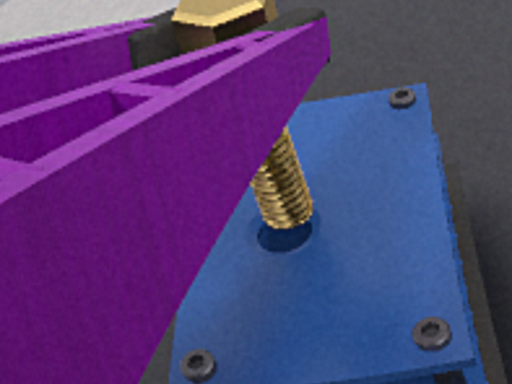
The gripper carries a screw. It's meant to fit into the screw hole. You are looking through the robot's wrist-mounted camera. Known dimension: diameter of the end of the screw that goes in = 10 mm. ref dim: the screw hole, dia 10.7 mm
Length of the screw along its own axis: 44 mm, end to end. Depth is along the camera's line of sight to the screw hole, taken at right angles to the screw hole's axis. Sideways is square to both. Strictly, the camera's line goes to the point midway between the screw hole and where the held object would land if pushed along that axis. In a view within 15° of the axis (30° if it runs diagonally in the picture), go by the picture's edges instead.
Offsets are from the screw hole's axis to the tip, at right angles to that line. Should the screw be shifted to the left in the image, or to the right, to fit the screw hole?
It should be shifted to the left.

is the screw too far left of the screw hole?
no

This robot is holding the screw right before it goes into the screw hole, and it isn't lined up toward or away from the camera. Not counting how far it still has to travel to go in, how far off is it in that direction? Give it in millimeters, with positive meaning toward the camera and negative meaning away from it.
-2.9 mm

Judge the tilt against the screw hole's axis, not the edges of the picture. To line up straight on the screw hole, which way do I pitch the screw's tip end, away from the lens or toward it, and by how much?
Away from the lens, 2°

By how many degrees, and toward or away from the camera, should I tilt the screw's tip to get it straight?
2 degrees, away from the camera.
